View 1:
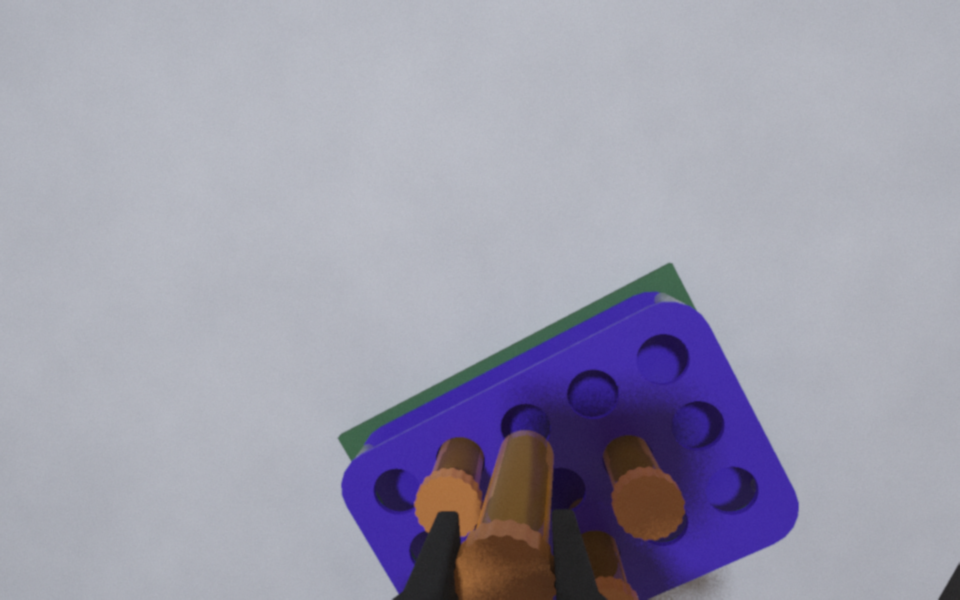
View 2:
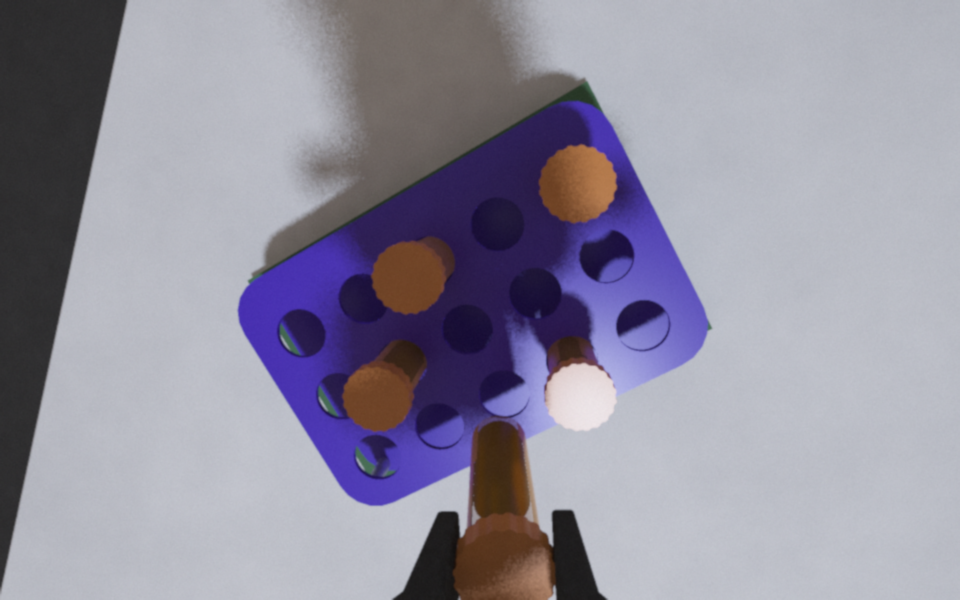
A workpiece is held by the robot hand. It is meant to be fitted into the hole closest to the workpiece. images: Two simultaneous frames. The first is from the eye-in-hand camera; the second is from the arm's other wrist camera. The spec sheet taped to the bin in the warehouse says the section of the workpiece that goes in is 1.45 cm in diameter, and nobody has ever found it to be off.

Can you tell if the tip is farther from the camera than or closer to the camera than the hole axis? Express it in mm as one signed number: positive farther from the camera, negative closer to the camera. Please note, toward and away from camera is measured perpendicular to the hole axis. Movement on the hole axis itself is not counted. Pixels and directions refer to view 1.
-3

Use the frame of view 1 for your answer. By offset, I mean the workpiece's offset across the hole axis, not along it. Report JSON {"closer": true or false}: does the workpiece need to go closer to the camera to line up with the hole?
{"closer": false}

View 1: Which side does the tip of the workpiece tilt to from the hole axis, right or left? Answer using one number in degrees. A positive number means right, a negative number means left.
4

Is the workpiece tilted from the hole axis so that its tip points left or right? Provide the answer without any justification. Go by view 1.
right
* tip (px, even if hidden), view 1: (526, 454)
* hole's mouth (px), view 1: (525, 428)
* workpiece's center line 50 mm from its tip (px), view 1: (506, 566)
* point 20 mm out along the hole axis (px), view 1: (525, 453)
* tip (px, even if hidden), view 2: (498, 439)
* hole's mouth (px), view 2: (504, 394)
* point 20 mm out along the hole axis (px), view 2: (500, 420)
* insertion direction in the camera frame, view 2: [0.09, -0.20, 0.98]
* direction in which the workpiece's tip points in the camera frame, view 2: [0.01, -0.19, 0.98]
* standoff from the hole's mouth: 27 mm
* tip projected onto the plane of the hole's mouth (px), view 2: (503, 402)
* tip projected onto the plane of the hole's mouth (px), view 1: (526, 420)
